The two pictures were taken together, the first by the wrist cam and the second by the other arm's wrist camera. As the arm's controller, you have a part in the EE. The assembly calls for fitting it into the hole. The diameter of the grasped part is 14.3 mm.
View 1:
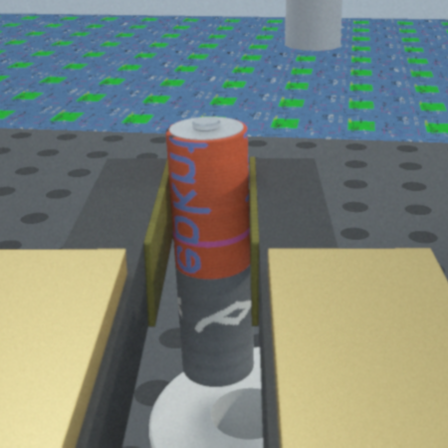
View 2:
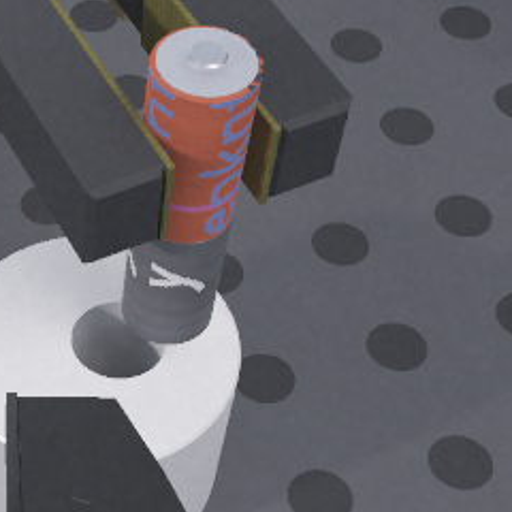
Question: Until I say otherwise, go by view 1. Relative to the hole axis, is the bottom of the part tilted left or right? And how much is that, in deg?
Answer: Right, 0.8°

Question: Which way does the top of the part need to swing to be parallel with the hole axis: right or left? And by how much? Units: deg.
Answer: Right, 0.8°

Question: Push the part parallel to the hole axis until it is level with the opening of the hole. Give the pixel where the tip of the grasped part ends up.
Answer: [219, 401]

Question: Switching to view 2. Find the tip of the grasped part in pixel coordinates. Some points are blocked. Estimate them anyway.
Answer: [166, 310]

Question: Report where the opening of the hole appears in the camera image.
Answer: [118, 339]

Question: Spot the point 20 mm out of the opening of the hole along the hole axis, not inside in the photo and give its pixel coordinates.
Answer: [126, 260]

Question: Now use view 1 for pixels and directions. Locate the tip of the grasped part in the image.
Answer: [218, 366]

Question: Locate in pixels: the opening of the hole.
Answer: [249, 412]

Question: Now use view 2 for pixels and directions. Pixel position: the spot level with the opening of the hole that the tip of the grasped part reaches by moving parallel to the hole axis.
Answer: [161, 342]

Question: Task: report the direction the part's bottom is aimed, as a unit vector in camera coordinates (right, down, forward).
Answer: [0.02, 0.55, 0.84]

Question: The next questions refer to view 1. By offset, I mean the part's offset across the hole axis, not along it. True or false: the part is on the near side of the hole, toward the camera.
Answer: False

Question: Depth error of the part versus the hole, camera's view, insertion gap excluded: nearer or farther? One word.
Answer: farther

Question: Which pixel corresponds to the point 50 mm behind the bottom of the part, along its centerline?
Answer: [206, 127]

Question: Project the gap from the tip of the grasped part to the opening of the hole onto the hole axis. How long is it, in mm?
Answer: 8.6 mm

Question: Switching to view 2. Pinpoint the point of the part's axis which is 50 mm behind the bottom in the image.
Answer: [206, 61]

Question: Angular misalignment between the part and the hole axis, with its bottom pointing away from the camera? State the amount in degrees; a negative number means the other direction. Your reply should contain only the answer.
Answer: -0.4
